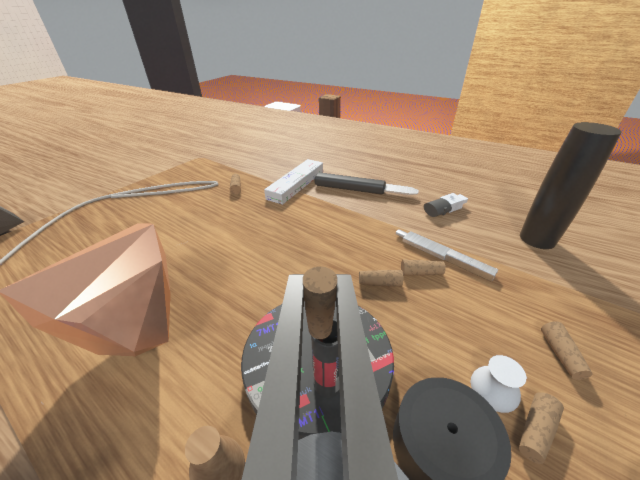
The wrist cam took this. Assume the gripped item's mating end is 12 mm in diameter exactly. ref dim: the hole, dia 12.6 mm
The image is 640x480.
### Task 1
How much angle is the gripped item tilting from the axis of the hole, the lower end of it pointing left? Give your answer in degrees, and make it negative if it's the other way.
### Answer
1
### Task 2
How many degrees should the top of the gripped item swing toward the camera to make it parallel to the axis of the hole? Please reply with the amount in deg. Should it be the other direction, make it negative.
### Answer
-4
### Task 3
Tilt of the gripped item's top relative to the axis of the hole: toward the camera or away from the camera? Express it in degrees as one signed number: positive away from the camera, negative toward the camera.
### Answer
-4
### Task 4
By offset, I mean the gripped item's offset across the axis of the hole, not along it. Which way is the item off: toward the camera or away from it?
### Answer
Toward the camera, 1.8 mm.
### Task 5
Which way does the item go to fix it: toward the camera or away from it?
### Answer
Away from the camera, 1.8 mm.
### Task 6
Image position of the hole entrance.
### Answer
x=328, y=331
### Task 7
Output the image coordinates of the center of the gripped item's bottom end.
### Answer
x=319, y=328
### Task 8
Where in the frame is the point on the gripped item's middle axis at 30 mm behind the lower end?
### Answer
x=319, y=282
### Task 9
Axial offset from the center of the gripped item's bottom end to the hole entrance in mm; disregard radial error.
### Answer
4.3 mm
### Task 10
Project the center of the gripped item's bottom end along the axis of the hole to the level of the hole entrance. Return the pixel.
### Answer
x=320, y=334
